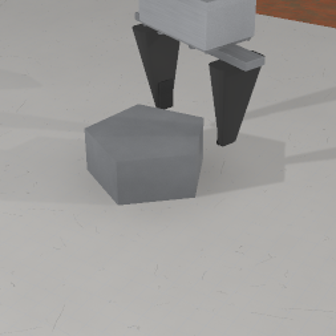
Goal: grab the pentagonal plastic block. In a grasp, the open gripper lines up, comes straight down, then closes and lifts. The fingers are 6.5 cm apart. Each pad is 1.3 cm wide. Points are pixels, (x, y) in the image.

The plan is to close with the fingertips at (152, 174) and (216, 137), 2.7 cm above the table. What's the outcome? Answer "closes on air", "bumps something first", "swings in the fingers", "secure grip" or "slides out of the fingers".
slides out of the fingers
